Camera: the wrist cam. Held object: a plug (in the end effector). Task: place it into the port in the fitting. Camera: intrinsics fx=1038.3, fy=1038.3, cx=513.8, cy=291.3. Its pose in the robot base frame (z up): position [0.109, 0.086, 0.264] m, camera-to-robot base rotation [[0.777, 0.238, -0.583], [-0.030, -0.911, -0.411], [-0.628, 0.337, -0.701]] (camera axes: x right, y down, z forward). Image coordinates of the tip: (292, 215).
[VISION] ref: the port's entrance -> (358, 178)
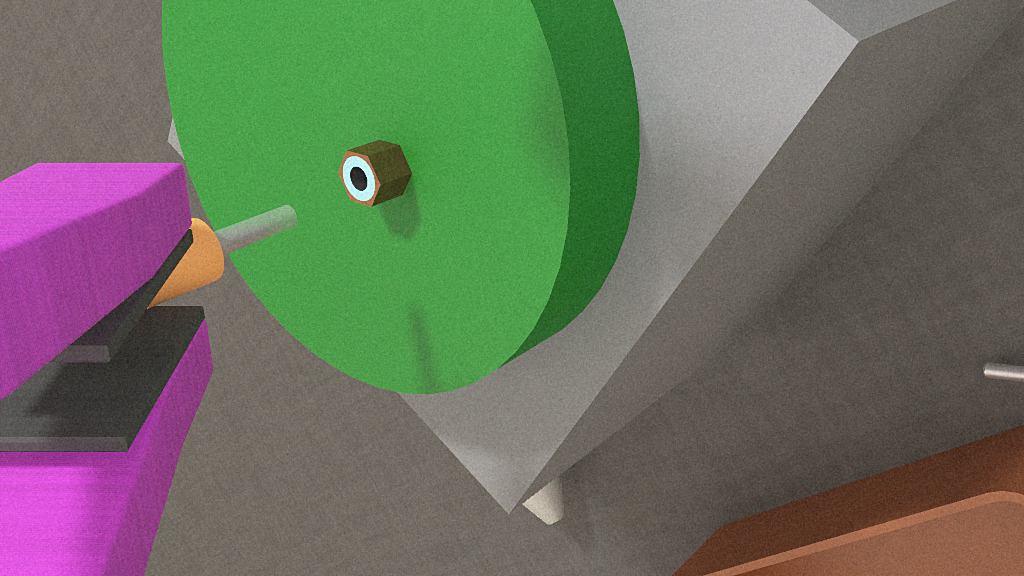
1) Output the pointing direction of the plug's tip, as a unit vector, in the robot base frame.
[-0.01, 0.01, -1.00]

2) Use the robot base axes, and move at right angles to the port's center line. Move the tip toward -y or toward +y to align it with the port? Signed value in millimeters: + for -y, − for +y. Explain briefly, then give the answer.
Move toward the bottom of the picture ≈ -2.0 mm, along [0.40, -0.92, 0.00]
Move further from the camera ≈ -1.4 mm, along [-0.92, -0.40, 0.00]
y: -2.0 × -0.92 + -1.4 × -0.4 = 2.4 mm
=> -2.4

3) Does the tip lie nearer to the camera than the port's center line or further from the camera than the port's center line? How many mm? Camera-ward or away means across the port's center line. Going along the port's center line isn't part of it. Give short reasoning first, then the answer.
Tip at (292, 215), port at (358, 178)
Gap along the axis ≈ 14.9 mm
Pushed straight in, it lands at (358, 191)
Its miss has a component of 5.1 px further from the camera
Scale that way ≈ 3.61 px/mm
Offset = 5.1 / 3.61 = 1.4 mm
=> Further, 1.4 mm

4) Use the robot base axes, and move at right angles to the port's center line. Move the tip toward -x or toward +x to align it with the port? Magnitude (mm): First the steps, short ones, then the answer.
Move toward the bottom of the picture ≈ -2.0 mm, along [0.40, -0.92, 0.00]
Move further from the camera ≈ -1.4 mm, along [-0.92, -0.40, 0.00]
x: -2.0 × 0.4 + -1.4 × -0.92 = 0.5 mm
=> +x, 0.5 mm

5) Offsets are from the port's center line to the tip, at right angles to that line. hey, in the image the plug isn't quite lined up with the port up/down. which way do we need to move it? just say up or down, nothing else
up

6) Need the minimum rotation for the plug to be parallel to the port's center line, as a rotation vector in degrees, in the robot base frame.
[0, -1, 0]

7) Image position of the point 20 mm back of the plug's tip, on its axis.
(191, 253)

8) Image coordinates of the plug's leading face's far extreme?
(287, 217)

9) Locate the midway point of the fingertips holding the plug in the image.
(127, 273)

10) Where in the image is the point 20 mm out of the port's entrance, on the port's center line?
(268, 210)

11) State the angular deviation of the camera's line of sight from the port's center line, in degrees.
51 degrees

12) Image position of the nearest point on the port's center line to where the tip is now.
(292, 202)

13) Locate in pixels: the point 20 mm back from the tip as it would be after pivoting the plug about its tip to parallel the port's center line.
(190, 252)
